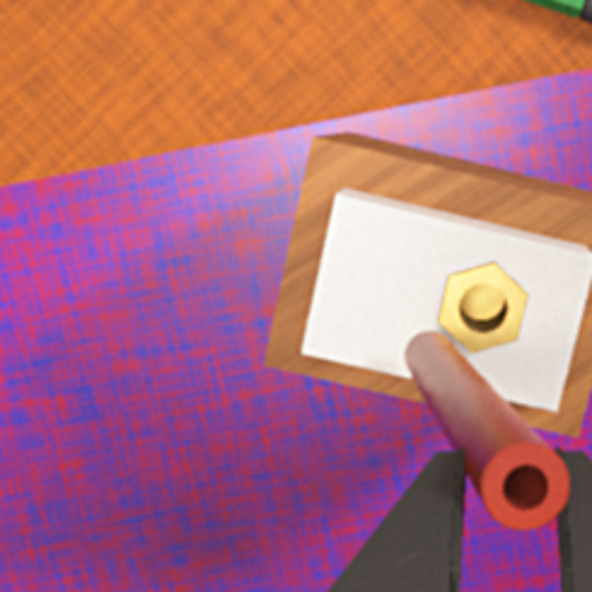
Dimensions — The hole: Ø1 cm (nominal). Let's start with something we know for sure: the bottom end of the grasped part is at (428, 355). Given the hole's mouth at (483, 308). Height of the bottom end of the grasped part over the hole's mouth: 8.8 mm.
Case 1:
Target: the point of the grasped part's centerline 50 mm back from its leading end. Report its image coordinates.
(460, 398)
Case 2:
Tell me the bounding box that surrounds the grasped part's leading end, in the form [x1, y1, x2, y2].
[403, 330, 454, 380]
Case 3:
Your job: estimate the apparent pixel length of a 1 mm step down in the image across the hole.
5.0
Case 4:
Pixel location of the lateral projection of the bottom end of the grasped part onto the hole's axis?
(484, 315)
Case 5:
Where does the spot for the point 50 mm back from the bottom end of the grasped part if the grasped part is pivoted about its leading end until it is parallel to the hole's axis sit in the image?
(422, 416)
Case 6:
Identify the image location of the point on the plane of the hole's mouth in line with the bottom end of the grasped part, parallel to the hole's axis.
(429, 347)
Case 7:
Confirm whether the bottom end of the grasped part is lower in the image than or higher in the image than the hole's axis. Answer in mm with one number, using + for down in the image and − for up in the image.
+7.8
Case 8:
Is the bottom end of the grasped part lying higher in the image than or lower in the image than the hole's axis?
Lower
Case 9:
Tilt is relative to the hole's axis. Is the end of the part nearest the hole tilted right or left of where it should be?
left
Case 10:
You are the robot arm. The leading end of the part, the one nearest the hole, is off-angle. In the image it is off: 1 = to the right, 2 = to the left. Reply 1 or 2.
2
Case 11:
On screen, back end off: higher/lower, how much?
Higher, 3°
